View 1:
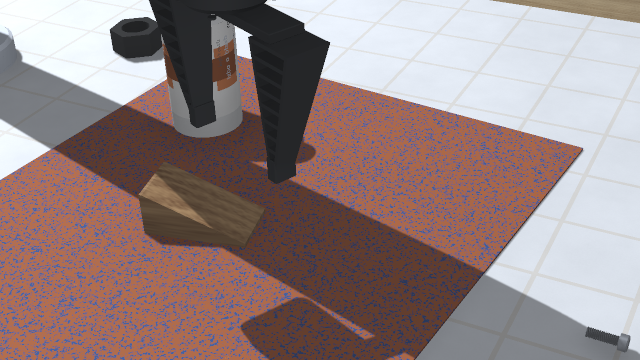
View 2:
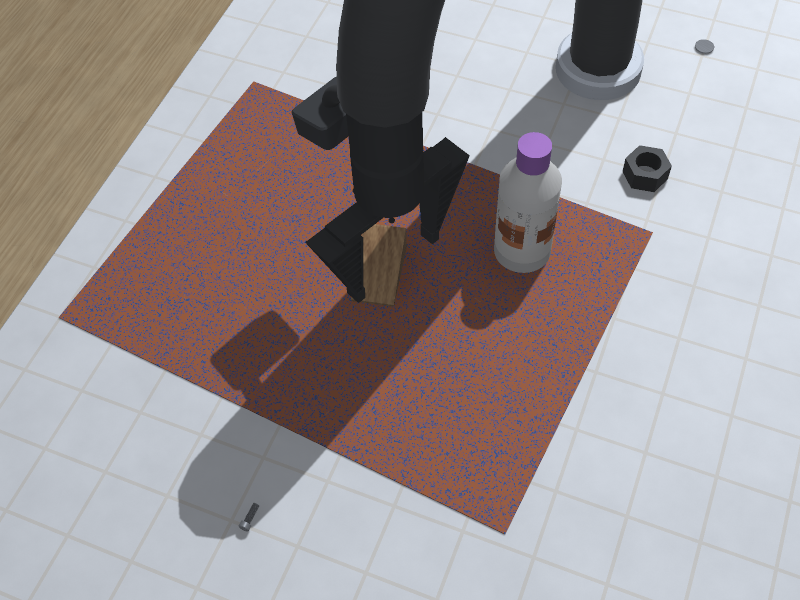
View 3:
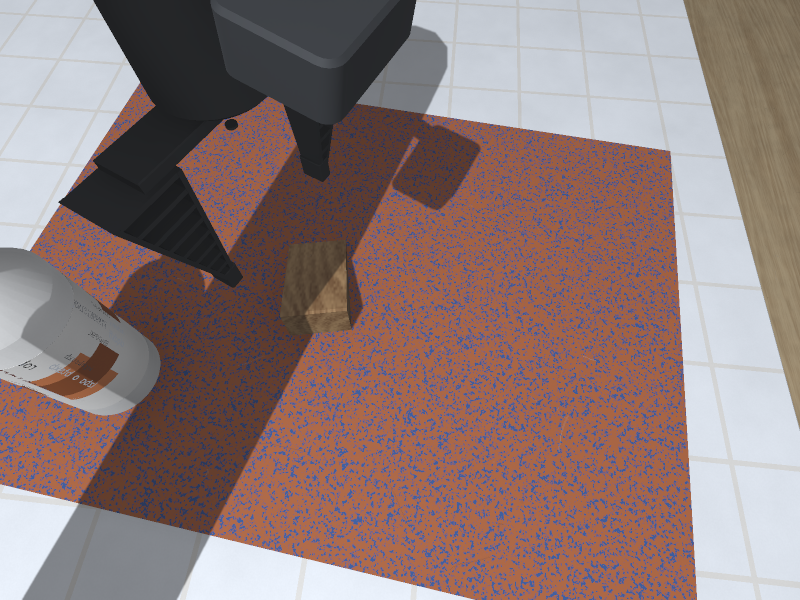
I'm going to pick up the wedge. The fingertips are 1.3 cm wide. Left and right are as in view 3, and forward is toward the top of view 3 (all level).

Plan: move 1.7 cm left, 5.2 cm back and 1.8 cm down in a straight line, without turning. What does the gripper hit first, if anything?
Nothing
